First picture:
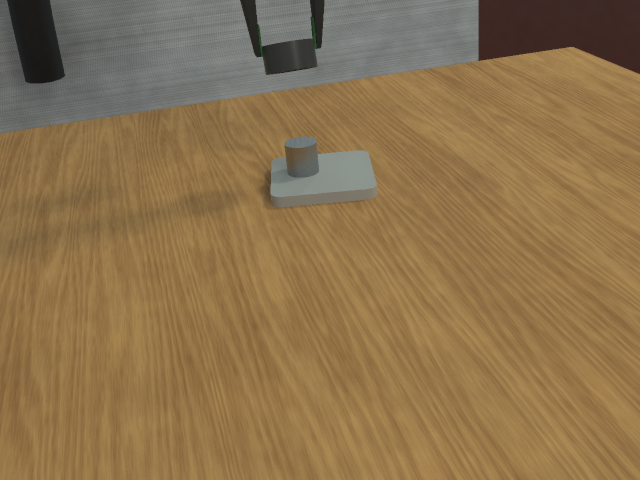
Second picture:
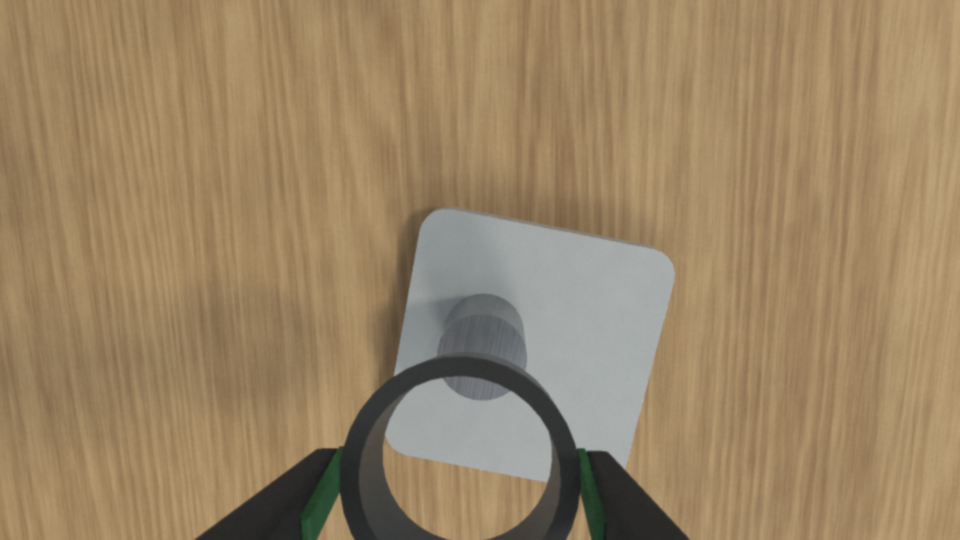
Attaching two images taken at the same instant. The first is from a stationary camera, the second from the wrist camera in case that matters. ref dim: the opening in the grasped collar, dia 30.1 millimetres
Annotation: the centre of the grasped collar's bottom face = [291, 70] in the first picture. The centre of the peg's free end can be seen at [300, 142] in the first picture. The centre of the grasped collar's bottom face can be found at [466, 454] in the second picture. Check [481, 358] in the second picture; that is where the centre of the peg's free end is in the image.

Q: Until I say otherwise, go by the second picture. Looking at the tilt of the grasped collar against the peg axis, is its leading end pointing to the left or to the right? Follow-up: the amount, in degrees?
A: 2° right

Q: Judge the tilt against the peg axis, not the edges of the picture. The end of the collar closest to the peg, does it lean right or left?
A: It leans right.

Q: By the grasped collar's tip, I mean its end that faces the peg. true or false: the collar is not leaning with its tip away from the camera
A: false

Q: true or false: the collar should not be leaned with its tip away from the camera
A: true

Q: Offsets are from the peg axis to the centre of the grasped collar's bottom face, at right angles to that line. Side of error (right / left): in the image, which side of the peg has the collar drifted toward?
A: Left

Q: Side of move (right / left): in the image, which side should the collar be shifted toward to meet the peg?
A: Right
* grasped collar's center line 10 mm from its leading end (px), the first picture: [289, 56]
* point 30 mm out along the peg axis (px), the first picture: [296, 101]
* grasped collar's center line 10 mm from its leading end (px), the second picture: [463, 465]
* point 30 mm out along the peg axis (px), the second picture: [477, 404]
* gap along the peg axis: 51.8 mm
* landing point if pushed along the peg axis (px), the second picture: [477, 358]
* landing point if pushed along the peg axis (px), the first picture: [298, 142]

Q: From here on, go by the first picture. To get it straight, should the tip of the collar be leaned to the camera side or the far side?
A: Lean it 16° to the far side.

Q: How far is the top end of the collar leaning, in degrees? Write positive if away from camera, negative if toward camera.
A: +16°
